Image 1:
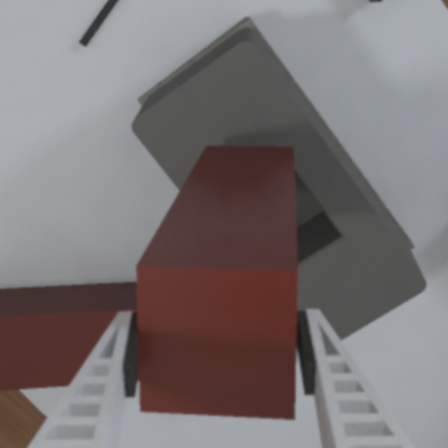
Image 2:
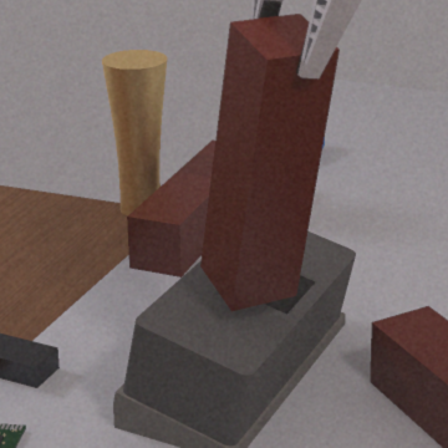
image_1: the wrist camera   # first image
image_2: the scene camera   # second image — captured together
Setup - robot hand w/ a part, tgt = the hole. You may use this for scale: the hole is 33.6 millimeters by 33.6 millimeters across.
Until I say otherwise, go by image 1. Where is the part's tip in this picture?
[249, 188]
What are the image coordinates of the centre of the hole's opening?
[282, 227]
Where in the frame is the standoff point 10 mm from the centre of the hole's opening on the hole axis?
[283, 238]
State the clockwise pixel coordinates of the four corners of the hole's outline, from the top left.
[222, 218], [293, 171], [342, 237], [272, 281]
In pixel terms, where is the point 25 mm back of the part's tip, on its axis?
[245, 207]
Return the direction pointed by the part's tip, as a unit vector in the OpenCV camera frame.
[0.10, -0.18, 0.98]
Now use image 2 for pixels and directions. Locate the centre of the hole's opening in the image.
[269, 281]
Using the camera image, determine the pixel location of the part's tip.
[248, 280]
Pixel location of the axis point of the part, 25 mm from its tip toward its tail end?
[254, 235]
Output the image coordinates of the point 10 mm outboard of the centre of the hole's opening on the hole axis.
[273, 263]
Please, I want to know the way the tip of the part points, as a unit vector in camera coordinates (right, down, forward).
[-0.12, 0.87, 0.49]
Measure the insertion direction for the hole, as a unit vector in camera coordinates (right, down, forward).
[-0.18, 0.90, 0.40]
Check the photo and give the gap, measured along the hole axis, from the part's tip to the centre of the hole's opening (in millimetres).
12.5 mm
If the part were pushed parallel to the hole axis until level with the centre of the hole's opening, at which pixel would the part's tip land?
[242, 304]
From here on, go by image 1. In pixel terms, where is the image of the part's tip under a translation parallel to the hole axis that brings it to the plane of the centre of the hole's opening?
[249, 177]
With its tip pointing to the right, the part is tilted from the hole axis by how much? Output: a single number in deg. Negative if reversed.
3
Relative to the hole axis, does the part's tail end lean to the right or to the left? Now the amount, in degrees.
Left, 3°
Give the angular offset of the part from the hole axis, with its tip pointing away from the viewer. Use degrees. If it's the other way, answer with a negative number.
6
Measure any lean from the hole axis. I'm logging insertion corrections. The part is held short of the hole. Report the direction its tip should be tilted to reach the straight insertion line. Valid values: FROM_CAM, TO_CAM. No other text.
TO_CAM
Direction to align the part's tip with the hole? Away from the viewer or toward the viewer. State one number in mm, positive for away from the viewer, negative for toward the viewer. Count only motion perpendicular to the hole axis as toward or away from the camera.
21.5
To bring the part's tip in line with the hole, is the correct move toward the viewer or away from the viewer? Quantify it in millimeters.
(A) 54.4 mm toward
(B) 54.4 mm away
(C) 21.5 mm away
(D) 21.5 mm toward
C
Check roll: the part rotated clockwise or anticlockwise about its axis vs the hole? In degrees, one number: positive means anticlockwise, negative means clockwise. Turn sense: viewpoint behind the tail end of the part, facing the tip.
-36
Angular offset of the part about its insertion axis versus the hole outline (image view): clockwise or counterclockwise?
clockwise
